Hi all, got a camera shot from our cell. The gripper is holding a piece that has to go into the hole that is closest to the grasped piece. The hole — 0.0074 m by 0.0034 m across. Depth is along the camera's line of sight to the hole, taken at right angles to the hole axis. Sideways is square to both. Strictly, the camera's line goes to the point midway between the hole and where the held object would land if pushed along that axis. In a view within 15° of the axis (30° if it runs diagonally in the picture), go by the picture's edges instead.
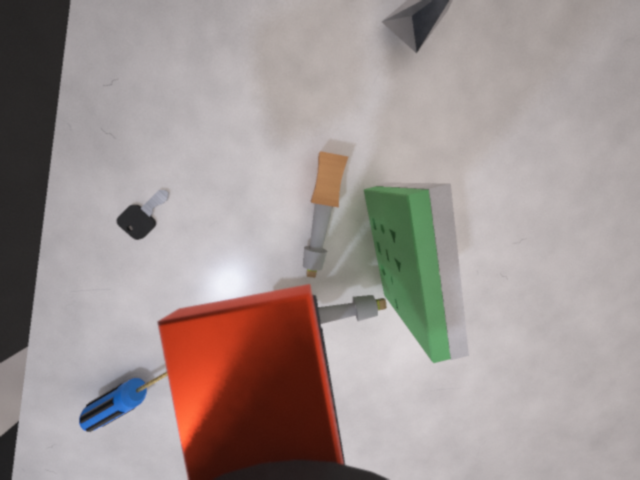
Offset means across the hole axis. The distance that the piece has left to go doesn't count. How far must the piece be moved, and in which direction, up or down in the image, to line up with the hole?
2 mm down
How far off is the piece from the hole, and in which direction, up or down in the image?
2 mm up
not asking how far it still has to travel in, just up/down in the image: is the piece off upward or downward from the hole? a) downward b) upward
b
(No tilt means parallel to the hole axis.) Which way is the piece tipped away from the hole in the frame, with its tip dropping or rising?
dropping
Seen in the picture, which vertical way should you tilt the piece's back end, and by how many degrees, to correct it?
Down, 3°
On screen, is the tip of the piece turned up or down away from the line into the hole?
down
